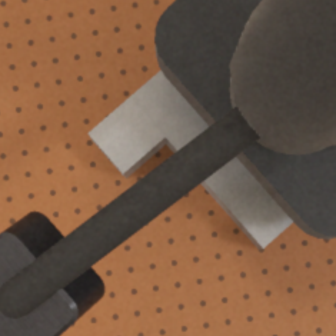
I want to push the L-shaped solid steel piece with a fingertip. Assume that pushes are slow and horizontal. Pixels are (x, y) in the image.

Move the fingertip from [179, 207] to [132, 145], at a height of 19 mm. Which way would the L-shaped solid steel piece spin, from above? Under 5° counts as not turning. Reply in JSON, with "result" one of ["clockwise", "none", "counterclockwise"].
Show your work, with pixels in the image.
In the image, it goes mostly up.
The center of mass is at [196, 153].
The push's line passes left of the center of mass.
Pushing up, left of the center of mass, turns it clockwise.
Answer: {"result": "clockwise"}
